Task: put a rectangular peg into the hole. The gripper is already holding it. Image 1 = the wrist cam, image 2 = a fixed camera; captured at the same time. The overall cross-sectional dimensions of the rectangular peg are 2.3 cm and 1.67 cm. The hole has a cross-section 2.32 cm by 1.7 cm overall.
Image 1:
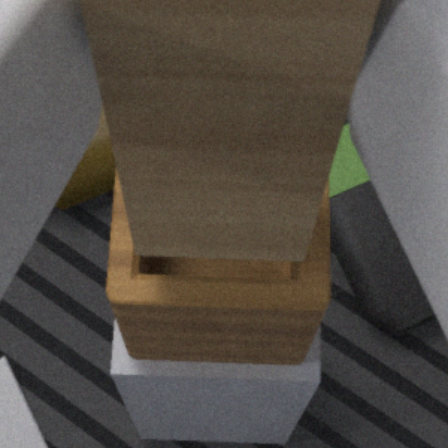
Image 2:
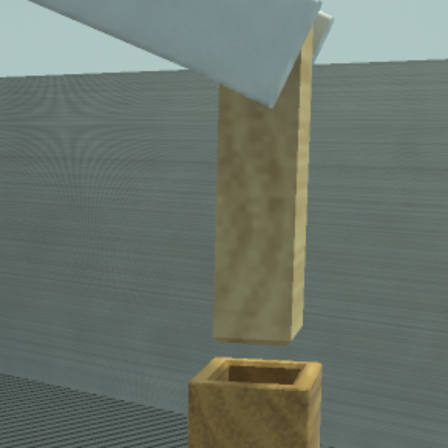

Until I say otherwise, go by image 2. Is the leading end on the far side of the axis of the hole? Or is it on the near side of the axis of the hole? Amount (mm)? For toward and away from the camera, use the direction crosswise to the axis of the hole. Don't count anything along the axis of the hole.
0.0 mm
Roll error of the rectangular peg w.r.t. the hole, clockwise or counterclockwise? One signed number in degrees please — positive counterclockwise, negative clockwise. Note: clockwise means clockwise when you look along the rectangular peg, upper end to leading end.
0
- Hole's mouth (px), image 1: (221, 217)
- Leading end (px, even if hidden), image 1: (221, 201)
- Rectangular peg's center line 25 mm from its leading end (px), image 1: (223, 139)
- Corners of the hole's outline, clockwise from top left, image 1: (145, 159), (300, 164), (300, 278), (137, 272)
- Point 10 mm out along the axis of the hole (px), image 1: (221, 196)
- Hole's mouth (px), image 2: (258, 371)
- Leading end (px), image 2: (259, 336)
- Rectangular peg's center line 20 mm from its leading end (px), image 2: (261, 245)
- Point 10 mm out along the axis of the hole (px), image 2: (259, 327)
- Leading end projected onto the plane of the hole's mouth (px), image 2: (258, 371)
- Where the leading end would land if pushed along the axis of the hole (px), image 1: (221, 217)
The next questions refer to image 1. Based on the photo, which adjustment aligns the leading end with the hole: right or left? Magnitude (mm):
0.0 mm
